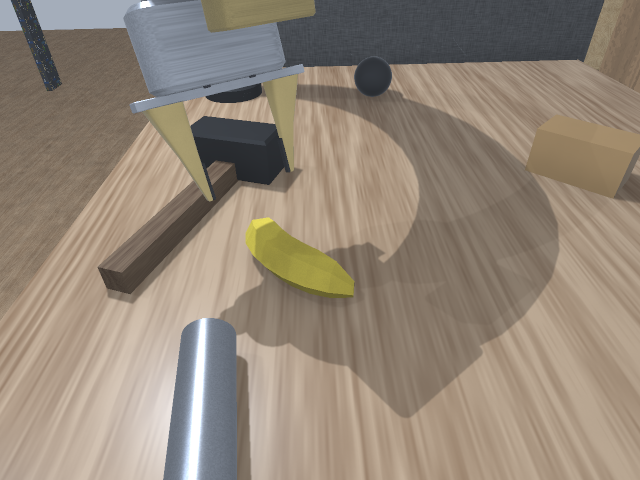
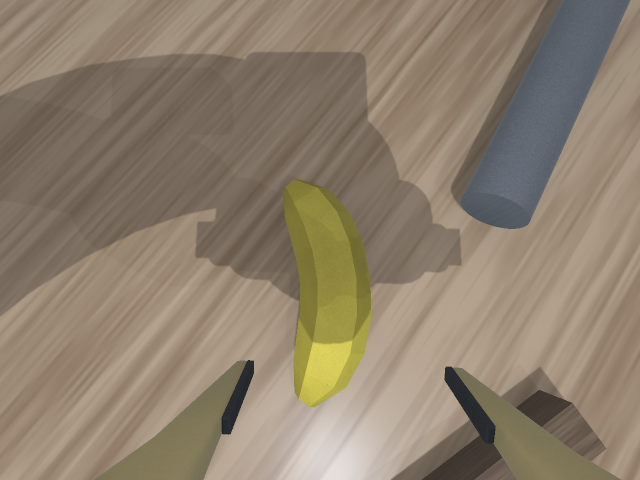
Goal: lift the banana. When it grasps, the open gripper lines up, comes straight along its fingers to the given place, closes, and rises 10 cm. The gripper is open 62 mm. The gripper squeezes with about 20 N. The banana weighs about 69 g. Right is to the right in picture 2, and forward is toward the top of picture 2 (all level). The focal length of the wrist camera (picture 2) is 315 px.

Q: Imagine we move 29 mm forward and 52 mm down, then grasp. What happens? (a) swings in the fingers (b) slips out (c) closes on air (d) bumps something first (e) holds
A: e

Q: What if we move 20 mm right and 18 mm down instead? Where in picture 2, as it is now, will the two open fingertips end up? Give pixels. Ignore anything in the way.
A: [316, 357] and [478, 362]

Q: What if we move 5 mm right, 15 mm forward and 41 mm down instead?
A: [284, 314] and [418, 318]

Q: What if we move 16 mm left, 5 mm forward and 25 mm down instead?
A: [228, 341] and [380, 346]

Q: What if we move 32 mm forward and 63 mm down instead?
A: [280, 282] and [394, 285]
